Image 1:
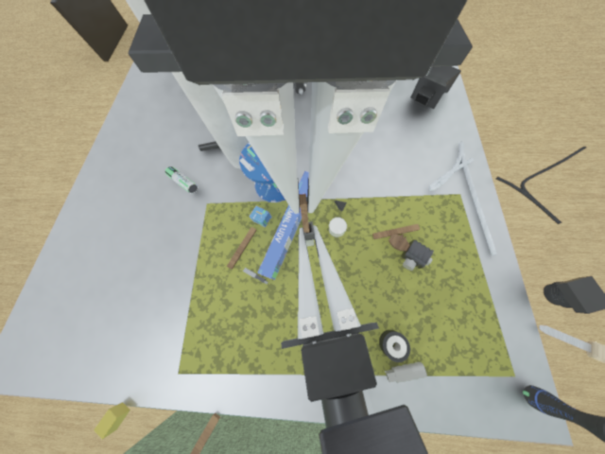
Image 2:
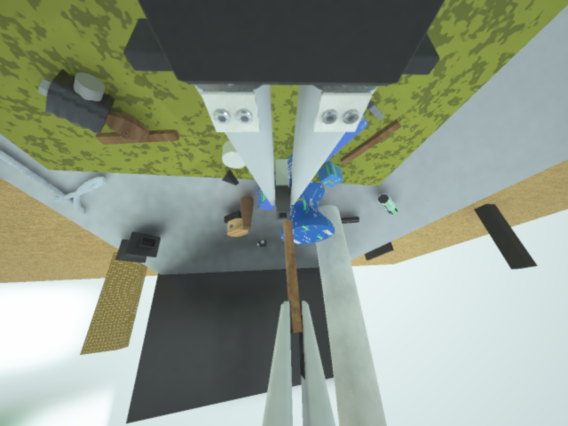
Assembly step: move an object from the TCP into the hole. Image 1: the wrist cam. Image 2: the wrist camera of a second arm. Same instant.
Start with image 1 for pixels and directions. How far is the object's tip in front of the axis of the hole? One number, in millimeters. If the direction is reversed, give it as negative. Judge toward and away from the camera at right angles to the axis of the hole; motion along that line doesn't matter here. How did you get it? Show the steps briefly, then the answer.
Image 1: tip at [306, 228], hole at [308, 228]
Image 2: tip at [287, 222], hole at [283, 215]
Let g be the gap along the axis, d the offset away from image 1's camera, and s the offset to the right in image 1
s ≈ -2.9 mm
In image 1 it looks 0.0 mm out along the axis: 0.32 g + 0.95 d + 0.02 s = 0.0
In image 2 it looks 5.8 mm out along the axis: 0.9 g + 0.43 d - 0.09 s = 5.8
Solving: g = 7.3 mm, d = -2.4 mm
=> 2.4

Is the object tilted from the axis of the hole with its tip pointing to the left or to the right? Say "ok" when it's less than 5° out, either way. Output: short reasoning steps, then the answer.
Tip at [306, 228]
50 mm back along its center line: [304, 212]
If it were straight, that would be at [305, 211]
The difference has a component of 1.3 px to the left
At about 1.05 px/mm, that's 1.3 / 1.05 = 1.2 mm
Its tail end leans asin(1.2 / 50) = 1° that way, so its tip points to the right
=> ok

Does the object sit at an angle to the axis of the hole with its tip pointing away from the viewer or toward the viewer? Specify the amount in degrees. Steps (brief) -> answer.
If it were straight, the object would be seen about 19° from end-on
It's seen about 18° from end-on
Its tail end leans 19 - 18 = 1° toward the viewer, so its tip points away from the viewer
=> away, 1°
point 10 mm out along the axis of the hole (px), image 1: [308, 225]
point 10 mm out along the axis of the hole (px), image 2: [283, 226]
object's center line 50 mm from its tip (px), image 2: [292, 284]
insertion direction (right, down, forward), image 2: [-0.04, -0.88, 0.47]
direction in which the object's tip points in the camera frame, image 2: [-0.07, -0.87, 0.49]
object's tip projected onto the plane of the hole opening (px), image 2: [287, 214]
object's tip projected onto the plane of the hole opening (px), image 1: [306, 230]
